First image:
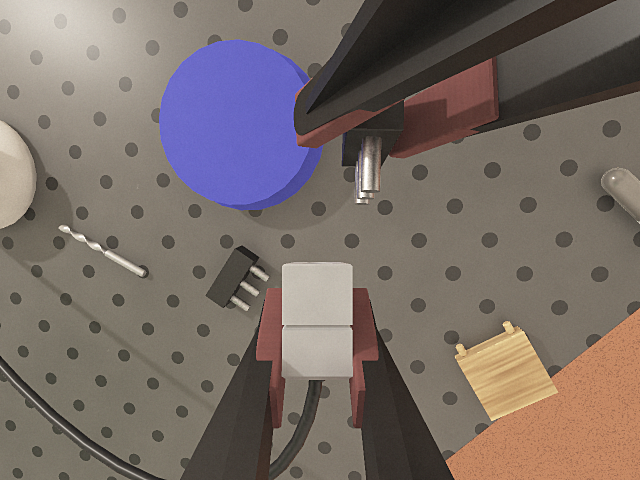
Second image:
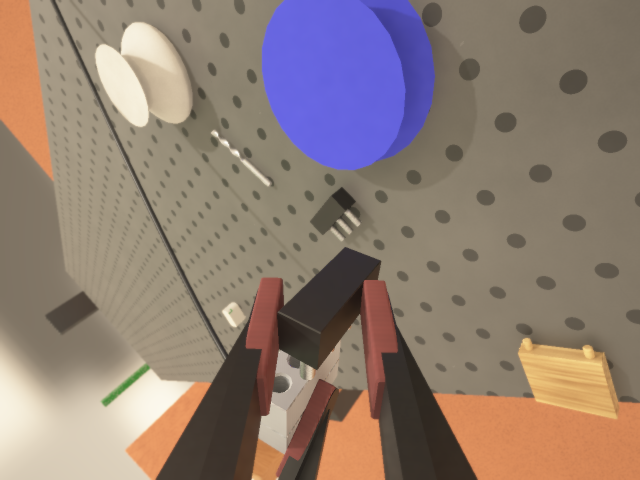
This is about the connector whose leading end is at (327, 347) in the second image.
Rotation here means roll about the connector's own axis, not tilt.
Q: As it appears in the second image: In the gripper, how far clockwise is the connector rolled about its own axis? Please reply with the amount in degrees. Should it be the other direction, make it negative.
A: +30
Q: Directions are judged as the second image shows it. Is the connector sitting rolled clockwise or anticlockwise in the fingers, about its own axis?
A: Clockwise
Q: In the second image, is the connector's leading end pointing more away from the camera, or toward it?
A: Away
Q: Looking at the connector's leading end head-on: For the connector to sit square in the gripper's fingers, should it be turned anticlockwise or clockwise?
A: Clockwise
